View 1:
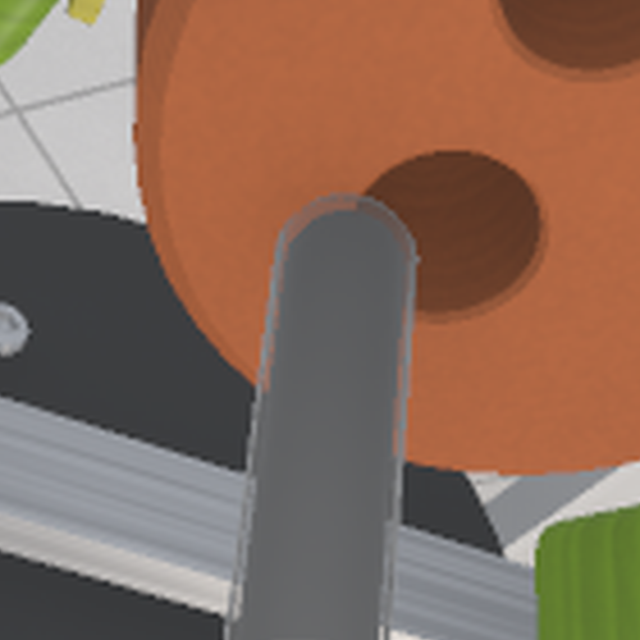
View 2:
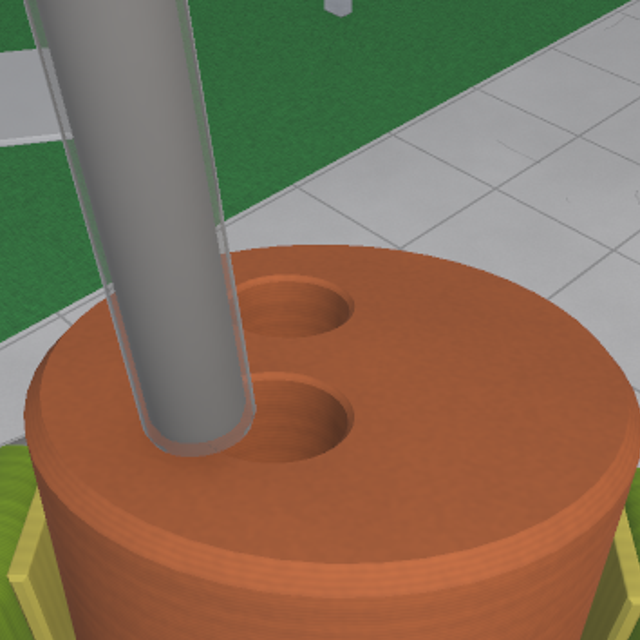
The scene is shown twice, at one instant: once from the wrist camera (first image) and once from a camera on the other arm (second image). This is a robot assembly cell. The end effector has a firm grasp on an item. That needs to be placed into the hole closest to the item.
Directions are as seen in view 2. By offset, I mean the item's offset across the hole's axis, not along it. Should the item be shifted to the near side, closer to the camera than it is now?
No
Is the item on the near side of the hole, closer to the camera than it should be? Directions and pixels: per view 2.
Yes
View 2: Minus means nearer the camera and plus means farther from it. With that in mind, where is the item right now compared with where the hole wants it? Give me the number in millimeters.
-2.0 mm
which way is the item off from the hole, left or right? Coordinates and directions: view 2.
left
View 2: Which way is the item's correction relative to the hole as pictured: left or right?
Right
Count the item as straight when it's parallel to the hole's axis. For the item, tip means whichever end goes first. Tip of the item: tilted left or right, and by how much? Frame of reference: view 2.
Right by 6.3°
